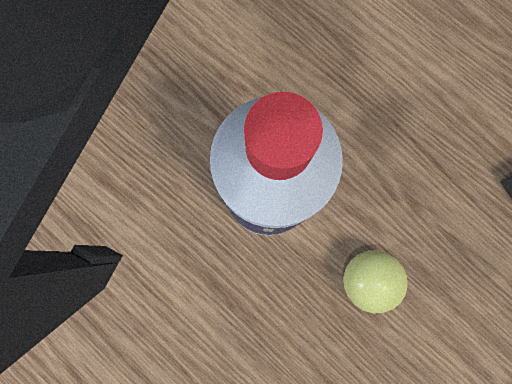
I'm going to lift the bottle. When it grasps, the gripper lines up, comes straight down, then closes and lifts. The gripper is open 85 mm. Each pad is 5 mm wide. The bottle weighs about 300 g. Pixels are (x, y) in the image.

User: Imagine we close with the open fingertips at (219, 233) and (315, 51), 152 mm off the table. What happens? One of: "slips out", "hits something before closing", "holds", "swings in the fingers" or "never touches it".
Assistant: holds
